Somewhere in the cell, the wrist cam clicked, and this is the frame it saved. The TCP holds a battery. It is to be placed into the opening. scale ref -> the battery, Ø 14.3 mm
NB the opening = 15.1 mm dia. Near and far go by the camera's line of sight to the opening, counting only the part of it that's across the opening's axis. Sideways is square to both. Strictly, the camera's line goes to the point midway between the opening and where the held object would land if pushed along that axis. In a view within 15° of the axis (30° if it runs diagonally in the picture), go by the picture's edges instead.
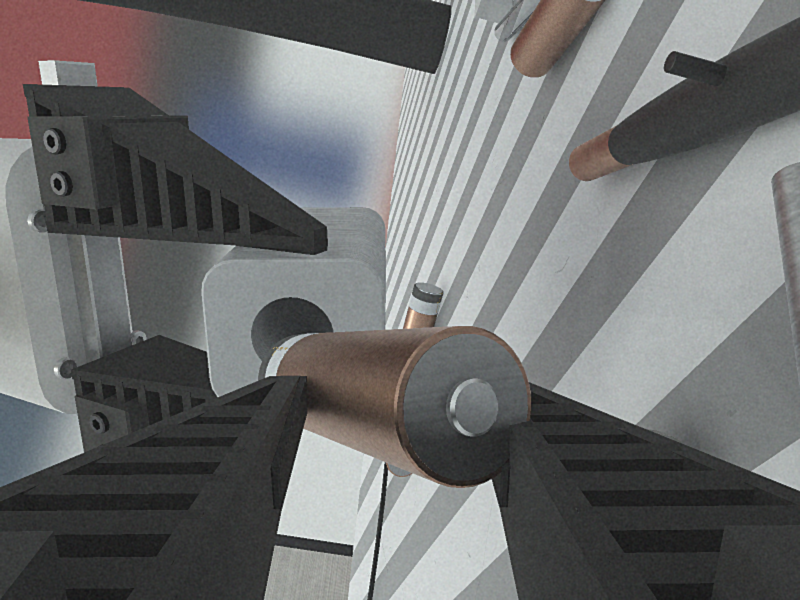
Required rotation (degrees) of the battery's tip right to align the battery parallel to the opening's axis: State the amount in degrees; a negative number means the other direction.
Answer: 16
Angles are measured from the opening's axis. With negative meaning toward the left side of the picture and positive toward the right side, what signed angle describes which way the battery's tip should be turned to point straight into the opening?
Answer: +16°
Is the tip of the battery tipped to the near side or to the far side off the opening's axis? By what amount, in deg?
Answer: 28° to the far side
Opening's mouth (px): (292, 336)
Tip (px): (301, 378)
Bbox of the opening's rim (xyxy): [251, 297, 333, 374]
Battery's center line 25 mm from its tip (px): (361, 388)
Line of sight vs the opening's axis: 22°
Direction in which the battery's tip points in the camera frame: [-0.43, 0.06, 0.90]
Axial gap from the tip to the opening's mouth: 14.4 mm
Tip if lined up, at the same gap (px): (279, 368)
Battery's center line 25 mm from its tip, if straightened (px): (274, 463)
